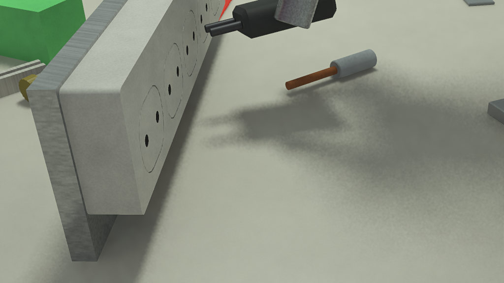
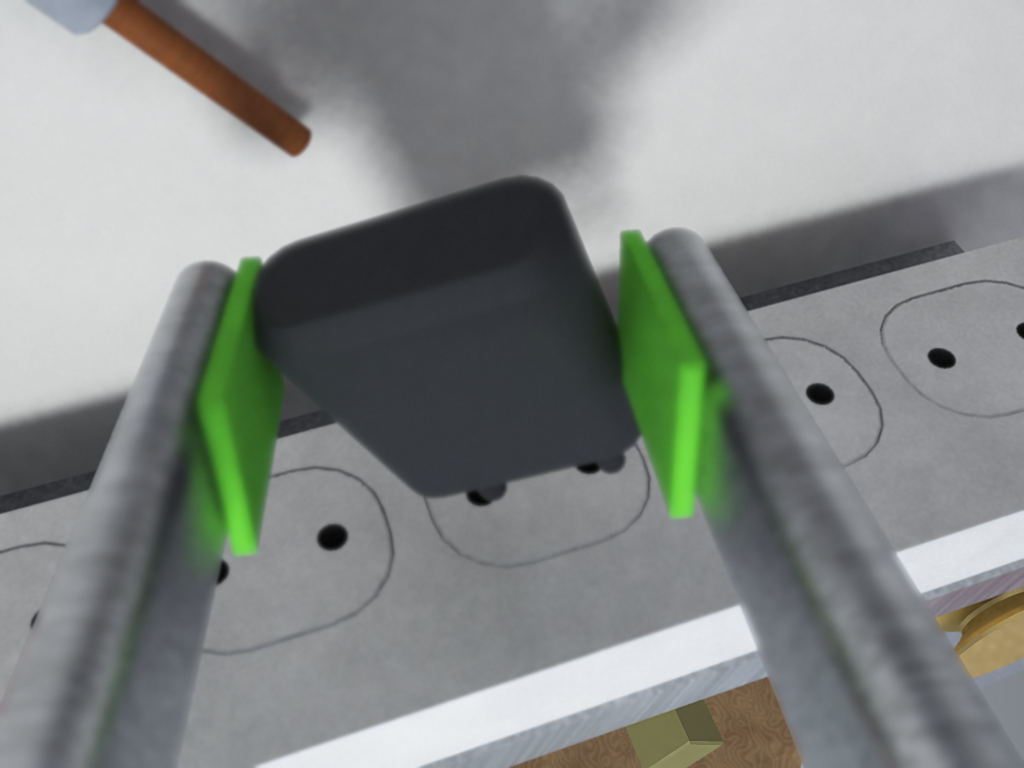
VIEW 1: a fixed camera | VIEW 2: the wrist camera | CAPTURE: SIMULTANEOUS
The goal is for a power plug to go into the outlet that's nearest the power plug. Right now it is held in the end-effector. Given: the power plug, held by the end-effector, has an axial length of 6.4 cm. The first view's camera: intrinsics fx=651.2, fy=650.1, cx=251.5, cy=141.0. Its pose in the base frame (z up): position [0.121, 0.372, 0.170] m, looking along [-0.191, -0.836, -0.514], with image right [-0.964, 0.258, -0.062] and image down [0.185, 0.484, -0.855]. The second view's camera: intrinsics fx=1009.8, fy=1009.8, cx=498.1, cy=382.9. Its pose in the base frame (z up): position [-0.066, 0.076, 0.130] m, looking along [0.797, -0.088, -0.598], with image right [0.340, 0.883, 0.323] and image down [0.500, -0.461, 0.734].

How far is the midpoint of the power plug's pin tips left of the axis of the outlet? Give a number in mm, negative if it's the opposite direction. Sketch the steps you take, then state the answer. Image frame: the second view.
Tip at [552, 475], outlet at [535, 477]
Gap along the axis ≈ 9.5 mm
Pushed straight in, it lands at [551, 508]
Its miss has a component of 16.8 px right
Scale that way ≈ 6.1 px/mm
Offset = 16.8 / 6.1 = 2.8 mm
=> -2.8
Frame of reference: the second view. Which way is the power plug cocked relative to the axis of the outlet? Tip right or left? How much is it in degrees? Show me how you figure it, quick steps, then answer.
Tip at [552, 475]
50 mm back along its center line: [442, 322]
If it were straight, that would be at [566, 236]
The difference has a component of 118.0 px left
At about 8.72 px/mm, that's 118.0 / 8.72 = 13.5 mm
Its back end leans asin(13.5 / 50) = 16° that way, so its tip points right
=> Right, 16 degrees
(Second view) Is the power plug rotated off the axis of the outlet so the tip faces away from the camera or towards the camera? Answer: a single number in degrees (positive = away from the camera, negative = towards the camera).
14
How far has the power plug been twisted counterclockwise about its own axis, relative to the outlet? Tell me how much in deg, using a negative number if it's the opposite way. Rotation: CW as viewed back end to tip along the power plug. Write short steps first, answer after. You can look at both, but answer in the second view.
Across its tip, its midline runs from [482, 492] to [625, 458]
Matched to the outlet, that would run from [486, 507] to [620, 442]
So it's rolled about 14° clockwise
=> -14
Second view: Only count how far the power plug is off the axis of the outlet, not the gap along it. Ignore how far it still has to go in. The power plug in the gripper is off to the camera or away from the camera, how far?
To the camera, 5.8 mm.
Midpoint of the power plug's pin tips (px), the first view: [207, 31]
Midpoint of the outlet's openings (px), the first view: [190, 42]
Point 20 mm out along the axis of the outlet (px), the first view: [229, 42]
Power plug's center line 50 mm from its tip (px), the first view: [300, 7]
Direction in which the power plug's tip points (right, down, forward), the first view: [-0.95, 0.27, -0.13]
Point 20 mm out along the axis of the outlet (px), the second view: [537, 403]
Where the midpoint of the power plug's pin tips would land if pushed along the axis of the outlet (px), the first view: [189, 31]
